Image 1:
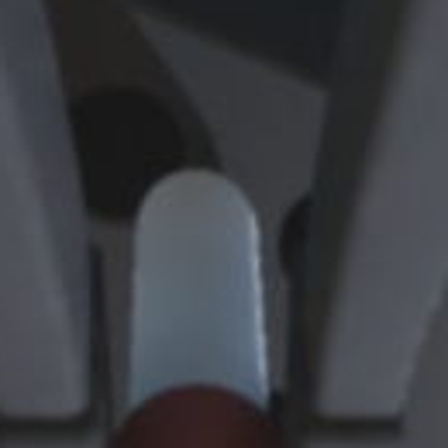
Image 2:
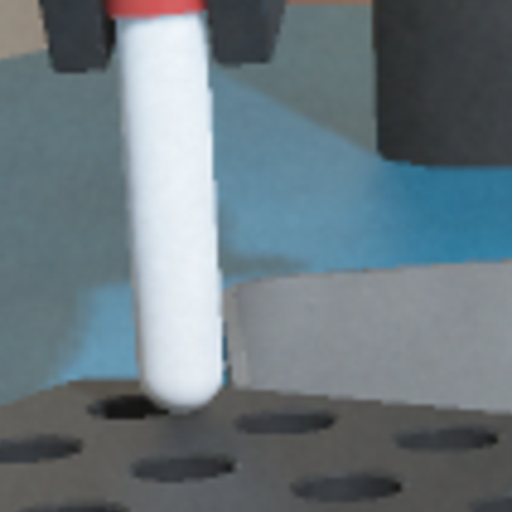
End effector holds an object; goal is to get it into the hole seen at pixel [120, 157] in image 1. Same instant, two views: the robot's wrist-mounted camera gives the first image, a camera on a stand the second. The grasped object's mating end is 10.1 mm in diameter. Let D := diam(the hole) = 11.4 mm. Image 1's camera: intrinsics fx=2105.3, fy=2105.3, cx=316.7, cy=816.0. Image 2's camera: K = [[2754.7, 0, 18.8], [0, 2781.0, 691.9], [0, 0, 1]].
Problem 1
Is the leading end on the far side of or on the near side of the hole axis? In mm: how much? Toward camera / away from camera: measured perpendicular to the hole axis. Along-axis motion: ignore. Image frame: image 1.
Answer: Far side, 4 mm

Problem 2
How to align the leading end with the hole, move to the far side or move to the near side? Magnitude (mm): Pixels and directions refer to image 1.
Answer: Near side, 4 mm

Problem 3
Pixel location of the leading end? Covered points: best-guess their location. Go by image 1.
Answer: [196, 208]

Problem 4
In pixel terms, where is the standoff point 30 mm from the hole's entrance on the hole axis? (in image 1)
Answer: [110, 306]

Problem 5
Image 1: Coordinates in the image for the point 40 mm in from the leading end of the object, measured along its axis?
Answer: [198, 425]

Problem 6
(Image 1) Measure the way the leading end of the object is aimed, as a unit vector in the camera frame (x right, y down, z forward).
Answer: [-0.05, -0.62, 0.79]

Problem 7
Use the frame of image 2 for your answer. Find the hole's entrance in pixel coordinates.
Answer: [136, 406]

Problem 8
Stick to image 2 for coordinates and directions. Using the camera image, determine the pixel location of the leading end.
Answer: [182, 410]

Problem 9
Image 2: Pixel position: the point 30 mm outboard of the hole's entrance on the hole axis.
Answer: [120, 151]

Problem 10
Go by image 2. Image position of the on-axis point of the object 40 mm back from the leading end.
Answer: [162, 60]

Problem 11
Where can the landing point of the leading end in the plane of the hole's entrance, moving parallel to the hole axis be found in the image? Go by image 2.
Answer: [182, 414]

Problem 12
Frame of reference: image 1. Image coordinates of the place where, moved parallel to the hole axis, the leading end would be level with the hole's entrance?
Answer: [196, 206]
